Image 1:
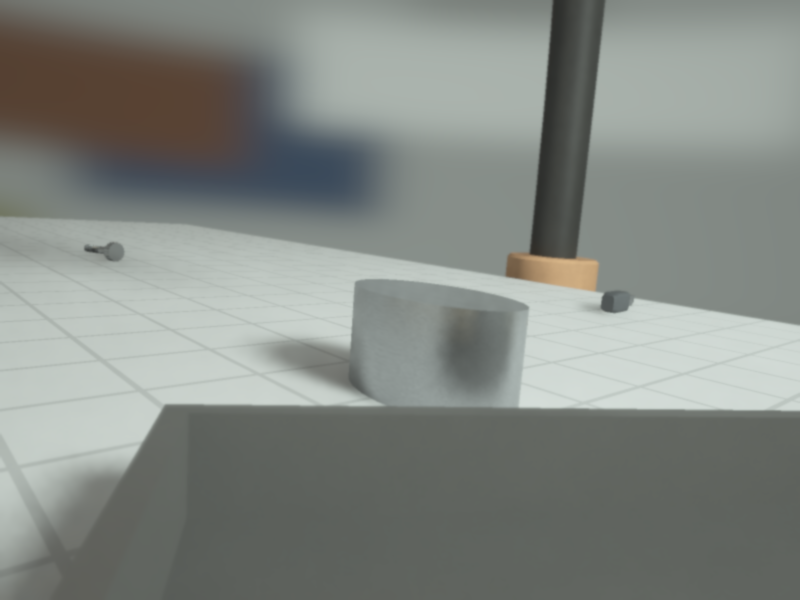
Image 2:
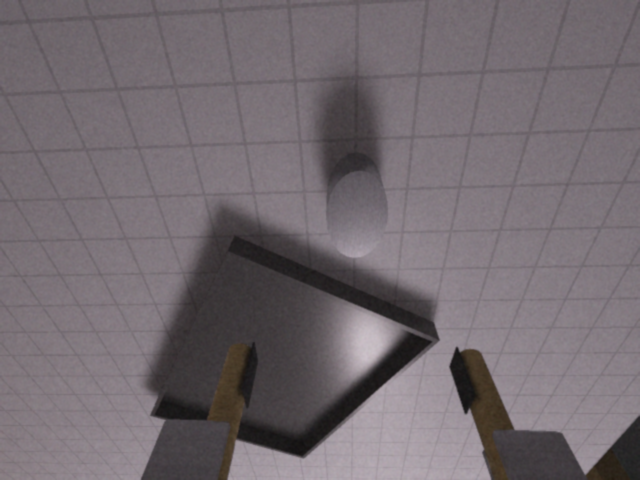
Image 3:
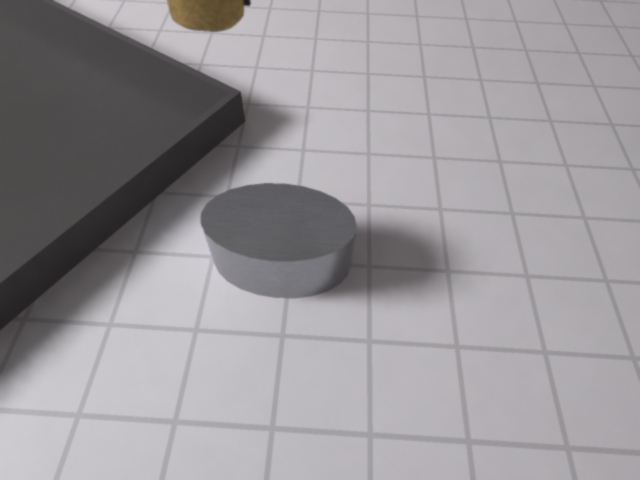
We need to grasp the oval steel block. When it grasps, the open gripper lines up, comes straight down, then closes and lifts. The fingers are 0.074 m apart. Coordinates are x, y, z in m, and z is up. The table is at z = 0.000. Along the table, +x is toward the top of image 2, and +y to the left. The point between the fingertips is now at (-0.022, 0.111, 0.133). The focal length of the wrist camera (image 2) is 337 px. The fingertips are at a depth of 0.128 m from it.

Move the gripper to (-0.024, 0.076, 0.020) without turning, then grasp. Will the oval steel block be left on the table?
Yes

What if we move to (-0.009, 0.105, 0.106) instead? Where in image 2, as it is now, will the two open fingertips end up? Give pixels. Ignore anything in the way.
(279, 279) and (455, 283)

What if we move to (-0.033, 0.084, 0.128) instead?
(329, 362) and (512, 367)

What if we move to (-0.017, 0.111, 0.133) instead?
(256, 342) and (457, 347)
